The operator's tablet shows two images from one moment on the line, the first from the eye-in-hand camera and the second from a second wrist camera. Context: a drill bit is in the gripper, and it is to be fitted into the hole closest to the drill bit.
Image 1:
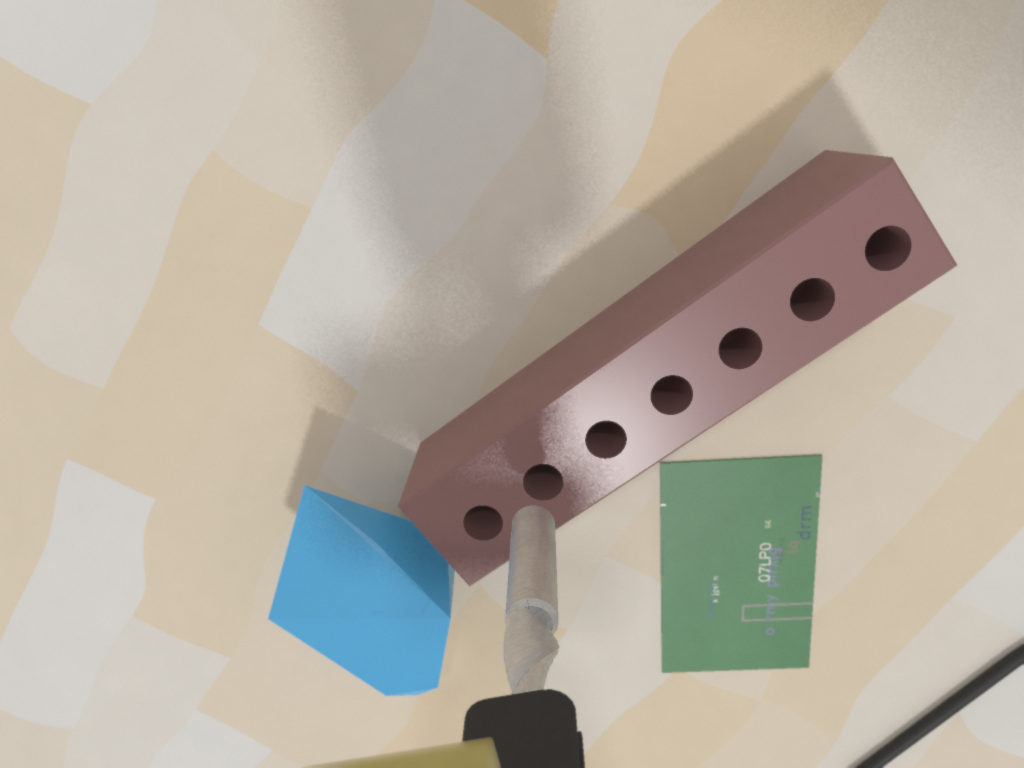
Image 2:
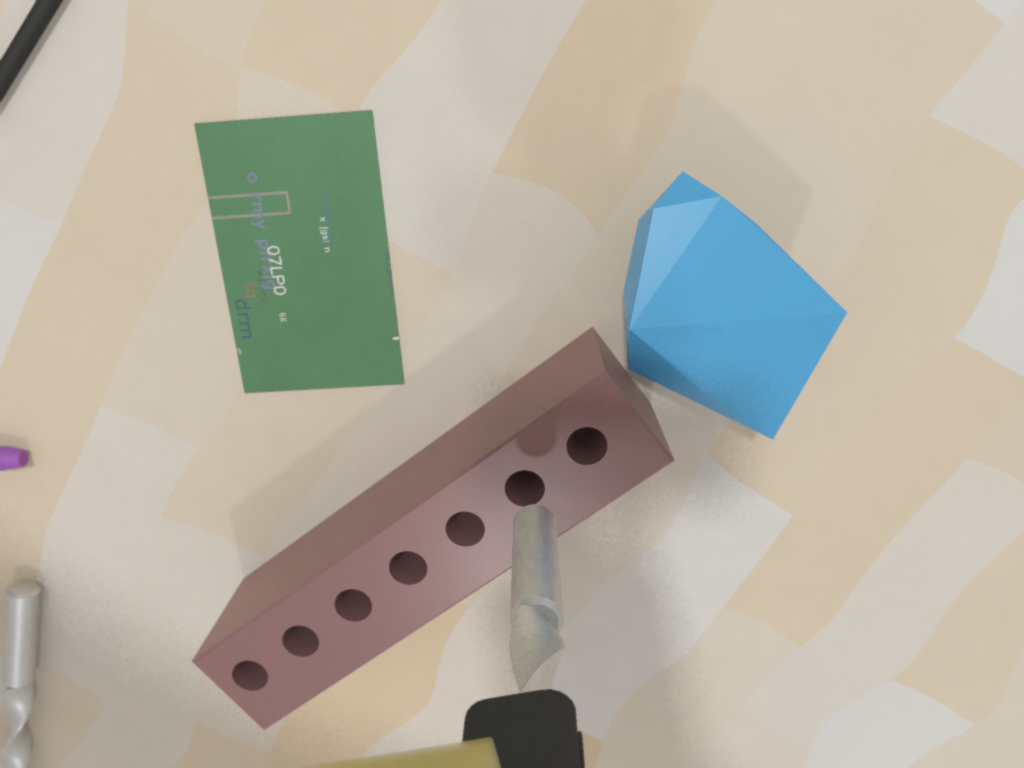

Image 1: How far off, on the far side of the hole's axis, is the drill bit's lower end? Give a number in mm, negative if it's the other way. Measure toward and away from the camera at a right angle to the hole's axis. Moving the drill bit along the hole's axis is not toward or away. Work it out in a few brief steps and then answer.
Image 1: leading end at (533, 522), hole at (543, 482)
Image 2: leading end at (534, 521), hole at (524, 488)
Let g be the gap along the axis, d the offset away from image 1's camera, and s the offset to the right in image 1
s ≈ -2.7 mm
In image 1 it looks 10.1 mm out along the axis: 0.44 g + 0.9 d + 0.01 s = 10.1
In image 2 it looks 8.3 mm out along the axis: 0.44 g - 0.9 d + 0.03 s = 8.3
Solving: g = 21.0 mm, d = 1.0 mm
So: 1.0
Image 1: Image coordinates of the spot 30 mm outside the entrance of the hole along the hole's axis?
(544, 536)
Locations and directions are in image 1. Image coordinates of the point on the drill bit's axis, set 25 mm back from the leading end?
(532, 577)
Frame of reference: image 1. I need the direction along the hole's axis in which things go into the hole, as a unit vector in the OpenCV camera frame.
[0.03, -0.32, 0.95]
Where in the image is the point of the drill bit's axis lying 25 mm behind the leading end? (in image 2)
(535, 576)
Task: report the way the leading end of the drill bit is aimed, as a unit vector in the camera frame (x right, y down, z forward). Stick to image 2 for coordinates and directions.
[0.02, -0.32, 0.95]
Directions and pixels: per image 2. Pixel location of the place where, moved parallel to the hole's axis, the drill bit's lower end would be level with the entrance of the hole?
(534, 484)
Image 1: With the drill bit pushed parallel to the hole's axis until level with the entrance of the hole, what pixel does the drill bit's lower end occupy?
(533, 485)
